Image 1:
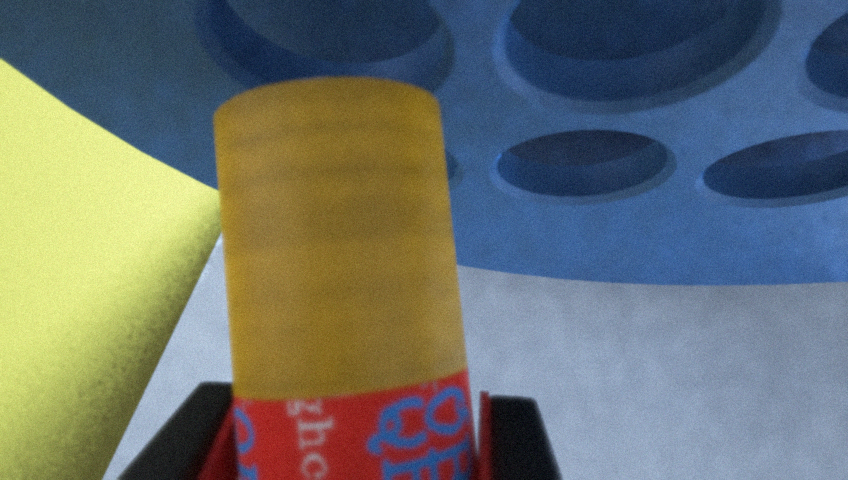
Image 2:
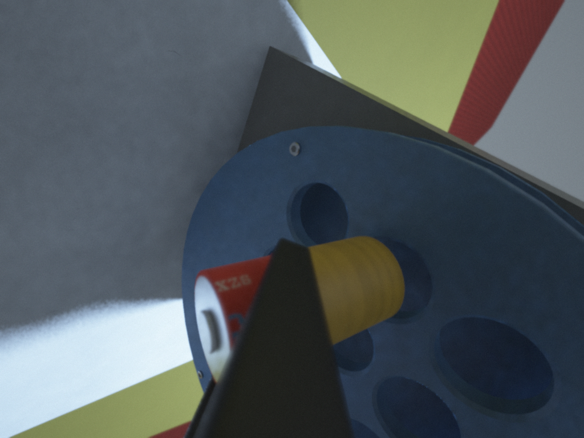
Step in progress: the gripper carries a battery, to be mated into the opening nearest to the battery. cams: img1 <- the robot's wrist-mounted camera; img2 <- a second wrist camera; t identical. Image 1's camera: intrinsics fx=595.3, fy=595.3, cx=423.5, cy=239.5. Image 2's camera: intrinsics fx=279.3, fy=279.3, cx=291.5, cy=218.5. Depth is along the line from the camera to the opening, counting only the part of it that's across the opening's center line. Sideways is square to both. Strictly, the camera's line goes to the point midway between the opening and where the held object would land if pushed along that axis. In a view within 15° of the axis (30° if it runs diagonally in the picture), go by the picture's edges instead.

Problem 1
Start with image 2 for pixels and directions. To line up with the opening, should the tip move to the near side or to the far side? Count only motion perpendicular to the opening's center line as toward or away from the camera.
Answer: near side
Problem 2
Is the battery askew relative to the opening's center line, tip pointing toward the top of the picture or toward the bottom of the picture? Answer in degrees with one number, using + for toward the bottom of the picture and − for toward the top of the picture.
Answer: 11
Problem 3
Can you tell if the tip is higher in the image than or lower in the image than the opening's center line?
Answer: higher
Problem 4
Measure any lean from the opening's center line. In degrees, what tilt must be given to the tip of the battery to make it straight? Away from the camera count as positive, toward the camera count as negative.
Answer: +10°
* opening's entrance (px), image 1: [328, 51]
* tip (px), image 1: [329, 115]
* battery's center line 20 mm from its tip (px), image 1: [345, 284]
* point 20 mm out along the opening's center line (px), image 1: [309, 215]
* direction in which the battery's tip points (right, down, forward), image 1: [-0.10, -0.99, 0.09]
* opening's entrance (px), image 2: [386, 280]
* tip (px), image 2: [368, 276]
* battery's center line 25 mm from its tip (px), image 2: [304, 298]
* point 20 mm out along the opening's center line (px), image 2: [356, 304]
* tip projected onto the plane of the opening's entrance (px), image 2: [376, 271]
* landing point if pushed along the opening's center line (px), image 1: [334, 71]
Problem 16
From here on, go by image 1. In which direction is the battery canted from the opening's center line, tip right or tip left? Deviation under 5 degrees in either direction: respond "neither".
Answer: left
